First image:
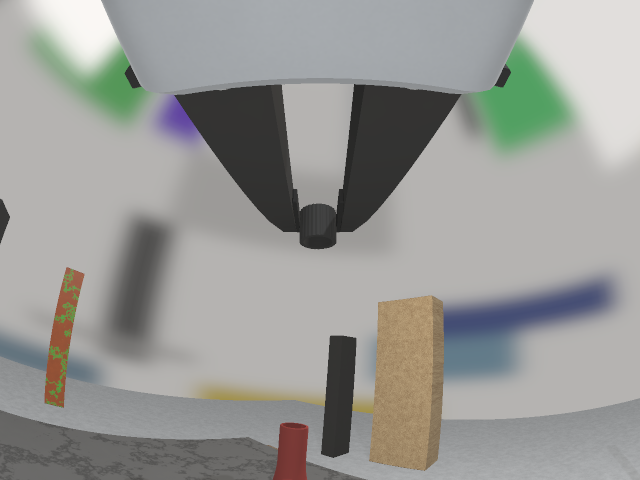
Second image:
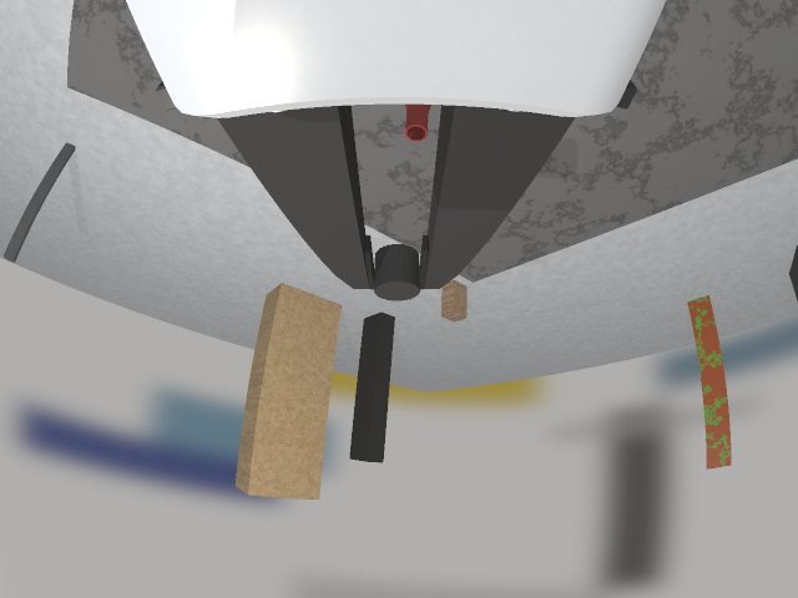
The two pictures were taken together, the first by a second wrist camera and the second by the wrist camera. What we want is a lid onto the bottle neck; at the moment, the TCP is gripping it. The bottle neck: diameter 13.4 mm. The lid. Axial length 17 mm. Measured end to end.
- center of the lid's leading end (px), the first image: (318, 242)
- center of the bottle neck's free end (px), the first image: (294, 425)
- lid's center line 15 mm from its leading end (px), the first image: (317, 215)
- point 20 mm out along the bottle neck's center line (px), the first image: (297, 385)
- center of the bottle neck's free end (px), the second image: (416, 133)
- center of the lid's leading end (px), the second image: (397, 255)
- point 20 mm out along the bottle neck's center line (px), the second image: (414, 156)
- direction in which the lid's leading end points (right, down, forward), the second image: [-0.01, -0.92, 0.40]
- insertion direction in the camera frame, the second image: [0.07, -0.91, 0.40]
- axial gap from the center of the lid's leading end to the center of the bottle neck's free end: 89.5 mm
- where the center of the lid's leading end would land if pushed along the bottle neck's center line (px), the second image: (408, 122)
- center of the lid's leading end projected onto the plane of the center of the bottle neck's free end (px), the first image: (302, 430)
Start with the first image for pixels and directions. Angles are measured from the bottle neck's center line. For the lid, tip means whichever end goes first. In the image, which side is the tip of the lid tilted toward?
Right
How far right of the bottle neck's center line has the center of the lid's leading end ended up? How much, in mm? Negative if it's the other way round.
+4.0
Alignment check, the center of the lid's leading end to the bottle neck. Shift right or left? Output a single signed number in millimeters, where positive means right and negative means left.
-4.0
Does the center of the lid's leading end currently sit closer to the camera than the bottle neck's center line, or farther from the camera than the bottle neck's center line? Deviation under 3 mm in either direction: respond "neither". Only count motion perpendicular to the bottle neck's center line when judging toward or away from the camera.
closer
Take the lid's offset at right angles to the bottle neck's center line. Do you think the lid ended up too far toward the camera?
Yes
